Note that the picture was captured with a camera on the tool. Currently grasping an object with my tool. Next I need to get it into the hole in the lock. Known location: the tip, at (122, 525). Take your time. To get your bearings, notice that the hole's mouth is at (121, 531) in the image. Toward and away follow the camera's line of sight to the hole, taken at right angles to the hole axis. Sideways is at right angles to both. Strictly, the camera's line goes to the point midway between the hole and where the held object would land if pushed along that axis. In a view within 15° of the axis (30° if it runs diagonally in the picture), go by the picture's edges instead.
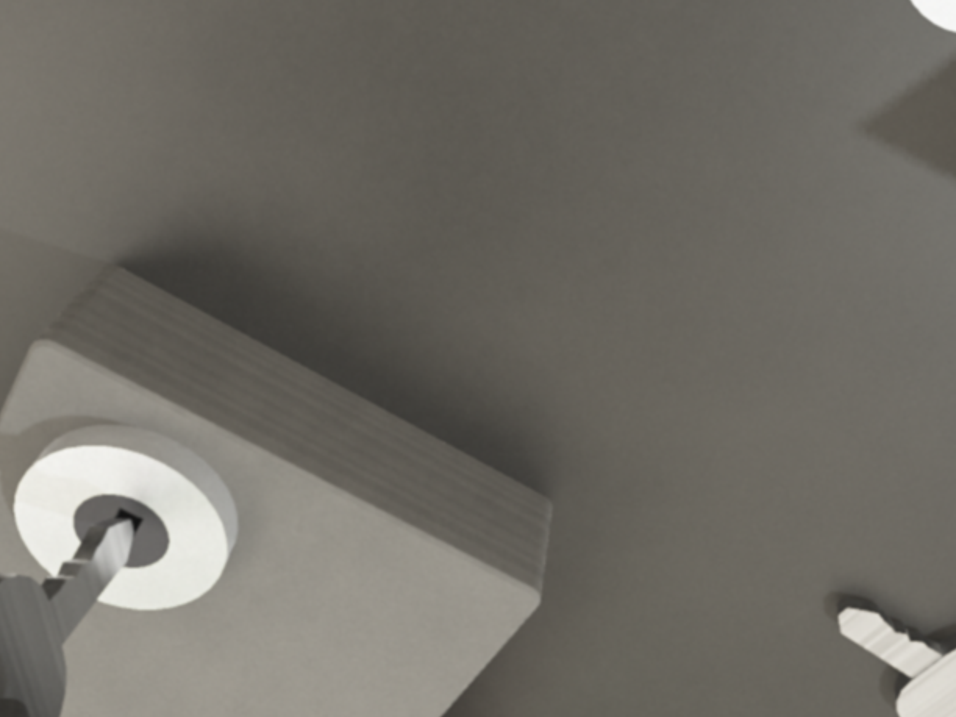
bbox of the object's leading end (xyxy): [111, 518, 133, 532]
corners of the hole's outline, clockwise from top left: (119, 507), (143, 518), (122, 555), (99, 544)
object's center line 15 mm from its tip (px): (61, 600)
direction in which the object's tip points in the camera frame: [0.13, -0.48, 0.87]
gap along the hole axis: 2.6 mm
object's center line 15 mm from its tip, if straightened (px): (73, 606)
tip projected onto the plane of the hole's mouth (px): (130, 512)
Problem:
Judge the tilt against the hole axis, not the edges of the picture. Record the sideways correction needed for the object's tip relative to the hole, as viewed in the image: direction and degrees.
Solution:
Left, 5.6°
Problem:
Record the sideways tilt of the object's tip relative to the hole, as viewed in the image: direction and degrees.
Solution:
Right, 5.6°
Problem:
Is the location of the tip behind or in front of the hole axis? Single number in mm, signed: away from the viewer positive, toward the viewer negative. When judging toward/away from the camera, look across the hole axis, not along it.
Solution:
-3.9
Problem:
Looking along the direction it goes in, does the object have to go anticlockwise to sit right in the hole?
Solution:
No
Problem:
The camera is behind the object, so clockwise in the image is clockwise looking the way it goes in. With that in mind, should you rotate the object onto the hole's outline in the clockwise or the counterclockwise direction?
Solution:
Rotate it in the clockwise direction.
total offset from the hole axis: 3.9 mm
